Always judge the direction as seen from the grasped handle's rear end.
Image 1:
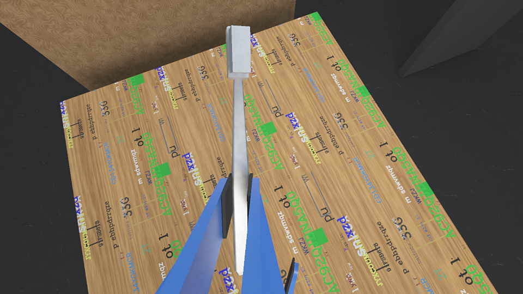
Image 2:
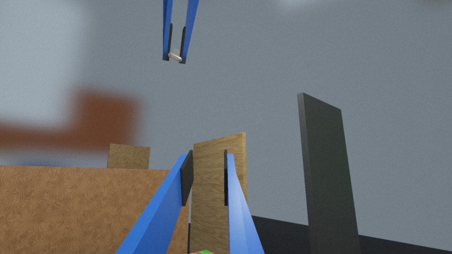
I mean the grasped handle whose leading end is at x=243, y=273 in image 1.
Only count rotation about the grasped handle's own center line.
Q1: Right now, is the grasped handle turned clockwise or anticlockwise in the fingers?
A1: anticlockwise

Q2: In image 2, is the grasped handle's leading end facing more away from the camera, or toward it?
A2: toward

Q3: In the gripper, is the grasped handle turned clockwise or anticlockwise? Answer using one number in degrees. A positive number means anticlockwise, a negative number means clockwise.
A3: 15
